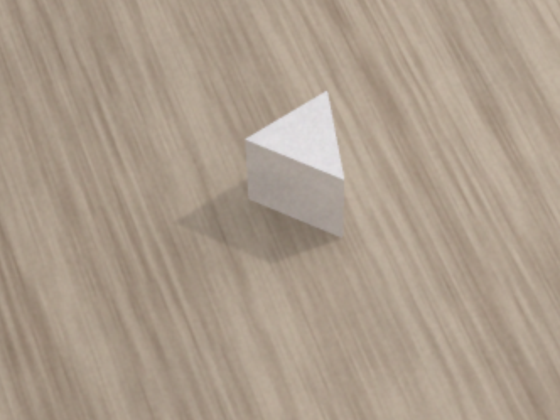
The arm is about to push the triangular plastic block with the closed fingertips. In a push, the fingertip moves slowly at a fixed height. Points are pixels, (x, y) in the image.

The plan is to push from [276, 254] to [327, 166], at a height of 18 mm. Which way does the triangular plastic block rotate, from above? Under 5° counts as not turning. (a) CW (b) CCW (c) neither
b
